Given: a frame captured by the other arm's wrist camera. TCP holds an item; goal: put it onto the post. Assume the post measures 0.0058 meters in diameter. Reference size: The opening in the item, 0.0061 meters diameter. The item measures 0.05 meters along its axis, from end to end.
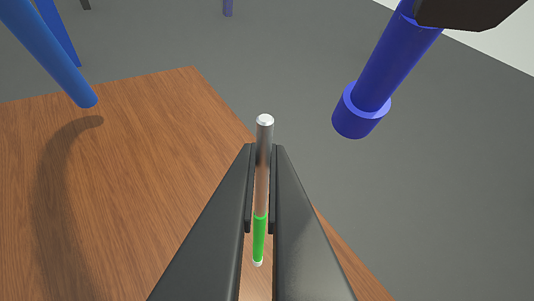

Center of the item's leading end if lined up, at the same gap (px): x=266, y=102
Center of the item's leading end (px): x=351, y=121
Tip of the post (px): x=265, y=117

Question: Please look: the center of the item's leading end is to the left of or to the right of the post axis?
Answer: Right
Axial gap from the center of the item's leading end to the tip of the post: 6 mm
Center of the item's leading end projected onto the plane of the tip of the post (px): x=345, y=136

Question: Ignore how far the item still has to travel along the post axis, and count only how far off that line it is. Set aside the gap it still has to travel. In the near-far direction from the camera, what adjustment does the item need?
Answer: Move it farther from the camera.

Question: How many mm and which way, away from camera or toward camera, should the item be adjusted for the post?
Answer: 1 mm away from the camera.
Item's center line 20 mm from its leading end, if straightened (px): x=379, y=51
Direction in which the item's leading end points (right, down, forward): [0.00, 0.41, 0.91]
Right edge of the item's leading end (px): x=371, y=126

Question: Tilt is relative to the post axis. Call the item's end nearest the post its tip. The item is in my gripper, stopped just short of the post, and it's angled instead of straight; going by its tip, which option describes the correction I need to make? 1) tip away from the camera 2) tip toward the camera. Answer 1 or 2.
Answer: 2

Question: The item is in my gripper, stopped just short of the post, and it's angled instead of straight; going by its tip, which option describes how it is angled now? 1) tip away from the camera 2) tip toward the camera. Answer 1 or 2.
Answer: 1
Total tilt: 19 deg
